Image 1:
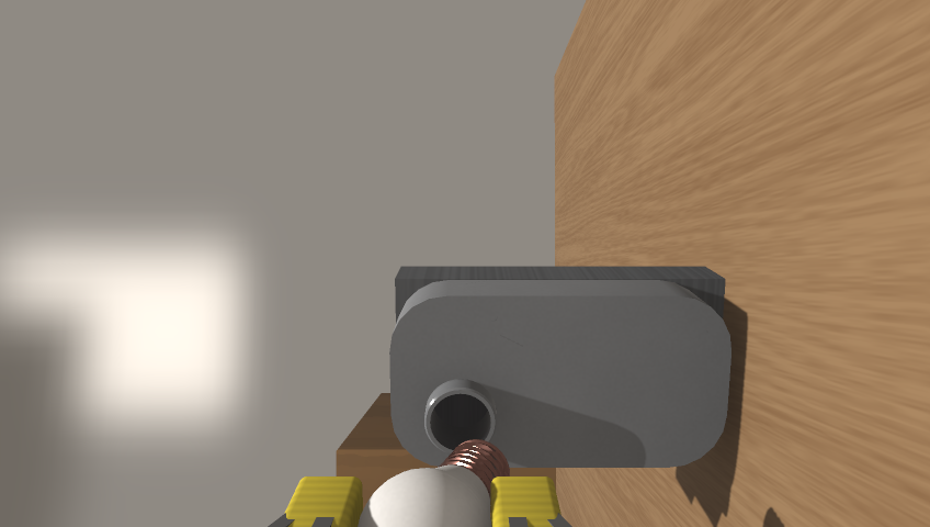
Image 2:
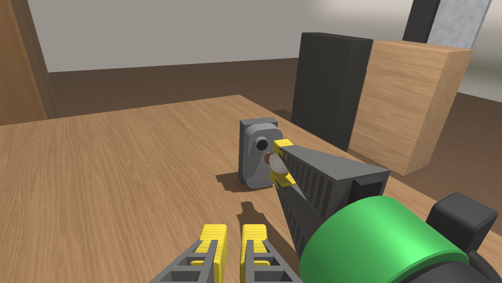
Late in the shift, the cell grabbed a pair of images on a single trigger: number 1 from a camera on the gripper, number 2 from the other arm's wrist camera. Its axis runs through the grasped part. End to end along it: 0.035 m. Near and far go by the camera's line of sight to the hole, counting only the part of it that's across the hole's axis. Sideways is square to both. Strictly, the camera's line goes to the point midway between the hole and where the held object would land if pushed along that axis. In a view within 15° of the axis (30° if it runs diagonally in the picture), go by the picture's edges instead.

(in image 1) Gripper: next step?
Swing the grasped part's back end 20 degrees to the right, pivoting on its leading end. Move the grasped part 4 mm to the left. Then guide it straight in.
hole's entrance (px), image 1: x=460, y=422
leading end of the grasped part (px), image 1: x=480, y=468
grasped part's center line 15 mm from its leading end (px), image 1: x=450, y=507
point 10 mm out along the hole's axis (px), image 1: x=459, y=443
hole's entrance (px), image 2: x=262, y=145
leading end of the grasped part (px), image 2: x=269, y=158
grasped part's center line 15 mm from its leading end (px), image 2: x=276, y=160
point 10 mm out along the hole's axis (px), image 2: x=265, y=149
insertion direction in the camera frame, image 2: [-0.34, -0.44, 0.84]
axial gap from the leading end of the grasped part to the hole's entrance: 20 mm
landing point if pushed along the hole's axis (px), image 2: x=261, y=148
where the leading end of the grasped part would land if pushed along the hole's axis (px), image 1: x=479, y=422
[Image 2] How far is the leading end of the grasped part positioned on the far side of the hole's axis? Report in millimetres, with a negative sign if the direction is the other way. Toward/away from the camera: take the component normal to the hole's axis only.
3
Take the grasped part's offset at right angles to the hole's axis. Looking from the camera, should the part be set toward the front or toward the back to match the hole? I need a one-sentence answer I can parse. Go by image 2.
It should be set toward the front.
